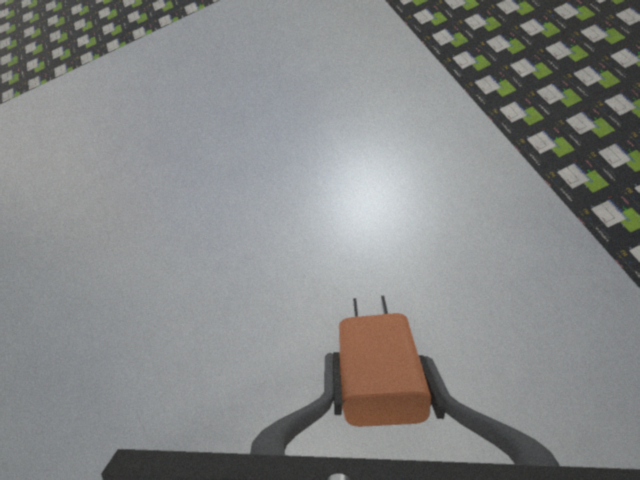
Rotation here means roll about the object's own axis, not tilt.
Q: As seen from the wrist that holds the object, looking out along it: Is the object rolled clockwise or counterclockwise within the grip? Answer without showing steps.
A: Counterclockwise

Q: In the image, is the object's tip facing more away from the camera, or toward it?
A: Away
